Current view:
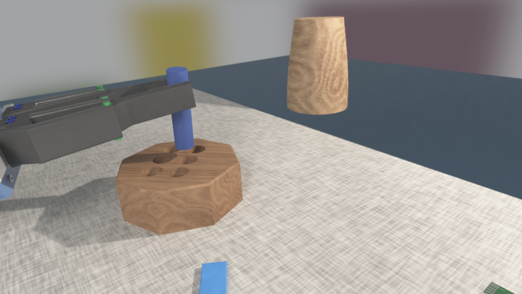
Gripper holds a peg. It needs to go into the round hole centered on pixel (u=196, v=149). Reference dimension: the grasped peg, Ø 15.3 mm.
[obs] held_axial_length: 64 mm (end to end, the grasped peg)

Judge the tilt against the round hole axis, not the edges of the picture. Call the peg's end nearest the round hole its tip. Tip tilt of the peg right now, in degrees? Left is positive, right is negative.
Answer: +2°
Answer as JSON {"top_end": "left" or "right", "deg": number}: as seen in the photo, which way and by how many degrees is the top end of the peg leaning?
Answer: {"top_end": "right", "deg": 2}
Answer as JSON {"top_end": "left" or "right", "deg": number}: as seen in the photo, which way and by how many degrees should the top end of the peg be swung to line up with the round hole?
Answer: {"top_end": "left", "deg": 2}
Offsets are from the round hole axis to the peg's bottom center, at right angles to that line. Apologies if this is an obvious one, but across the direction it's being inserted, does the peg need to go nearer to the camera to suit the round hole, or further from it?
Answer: further
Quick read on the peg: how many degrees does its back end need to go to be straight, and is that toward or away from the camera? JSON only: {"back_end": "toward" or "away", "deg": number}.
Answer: {"back_end": "away", "deg": 6}
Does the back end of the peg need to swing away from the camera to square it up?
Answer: Yes
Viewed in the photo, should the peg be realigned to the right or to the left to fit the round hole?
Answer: Right
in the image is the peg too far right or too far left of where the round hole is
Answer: too far left
